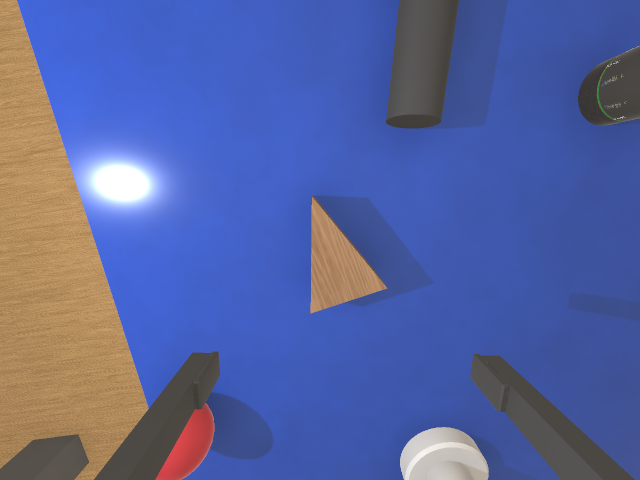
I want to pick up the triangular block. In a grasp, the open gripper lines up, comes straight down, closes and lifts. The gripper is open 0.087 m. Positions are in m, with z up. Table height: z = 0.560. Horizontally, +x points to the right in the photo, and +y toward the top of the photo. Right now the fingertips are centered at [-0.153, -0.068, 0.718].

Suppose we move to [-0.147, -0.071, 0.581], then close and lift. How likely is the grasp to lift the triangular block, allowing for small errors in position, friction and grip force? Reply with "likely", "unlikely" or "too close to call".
likely
